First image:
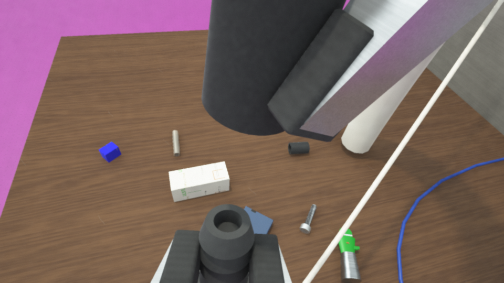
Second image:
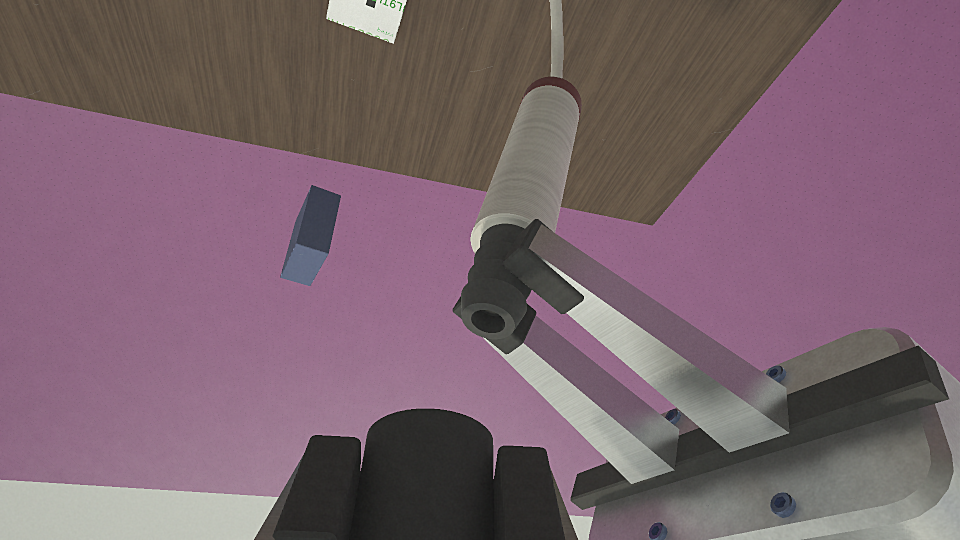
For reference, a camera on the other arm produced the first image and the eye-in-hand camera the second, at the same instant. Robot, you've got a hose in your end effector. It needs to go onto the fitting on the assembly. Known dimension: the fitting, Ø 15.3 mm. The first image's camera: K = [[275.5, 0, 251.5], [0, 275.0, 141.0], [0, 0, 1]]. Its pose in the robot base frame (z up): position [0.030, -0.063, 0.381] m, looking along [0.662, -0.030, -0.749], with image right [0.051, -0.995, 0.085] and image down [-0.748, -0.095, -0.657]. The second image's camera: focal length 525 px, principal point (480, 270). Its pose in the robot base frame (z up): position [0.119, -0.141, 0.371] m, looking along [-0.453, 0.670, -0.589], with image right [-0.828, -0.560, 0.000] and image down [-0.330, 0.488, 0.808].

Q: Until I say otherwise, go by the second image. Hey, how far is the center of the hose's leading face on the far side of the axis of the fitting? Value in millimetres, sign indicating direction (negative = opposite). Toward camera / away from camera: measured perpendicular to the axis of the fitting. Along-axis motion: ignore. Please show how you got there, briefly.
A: The second image: leading end at (430, 439), fitting at (487, 321)
The first image: leading end at (250, 103), fitting at (228, 220)
Let g be the gap along the axis, d the offset away from the second image's camera, and s the offset to the right in the second image
s ≈ -3.8 mm
In the second image it looks 21.8 mm out along the axis: 0.78 g + 0.62 d + 0.01 s = 21.8
In the first image it looks 3.0 mm across the axis (right is positive): -0.93 d + 0.37 s = 3.0
Solving: g = 31.8 mm, d = -4.7 mm
=> -4.7
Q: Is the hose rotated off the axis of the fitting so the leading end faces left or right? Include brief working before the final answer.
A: Leading end at (430, 439)
10 mm back along its center line: (425, 500)
If it were straight, that would be at (411, 498)
The difference has a component of 14.3 px right
At about 6.43 px/mm, that's 14.3 / 6.43 = 2.2 mm
Its tail end leans asin(2.2 / 10) = 13° that way, so its leading end points left
=> Left
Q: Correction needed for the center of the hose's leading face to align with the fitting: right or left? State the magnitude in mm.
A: Right, 3.8 mm
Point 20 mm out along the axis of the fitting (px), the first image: (232, 159)
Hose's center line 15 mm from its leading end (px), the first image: (267, 37)
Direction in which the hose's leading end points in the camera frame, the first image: [-0.21, 0.71, 0.68]
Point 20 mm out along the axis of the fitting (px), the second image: (464, 400)
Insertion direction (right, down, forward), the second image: [0.23, -0.68, 0.69]
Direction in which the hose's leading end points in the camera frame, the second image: [0.01, -0.71, 0.70]
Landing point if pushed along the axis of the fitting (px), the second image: (475, 302)
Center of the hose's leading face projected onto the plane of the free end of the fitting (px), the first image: (239, 206)
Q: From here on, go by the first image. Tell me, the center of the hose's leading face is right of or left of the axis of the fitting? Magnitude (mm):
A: Right, 2.9 mm
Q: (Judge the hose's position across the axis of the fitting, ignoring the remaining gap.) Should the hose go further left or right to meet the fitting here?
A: left
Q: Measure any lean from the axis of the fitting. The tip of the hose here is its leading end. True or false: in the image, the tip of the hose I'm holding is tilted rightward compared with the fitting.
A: False
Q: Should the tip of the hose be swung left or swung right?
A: It should be swung right.
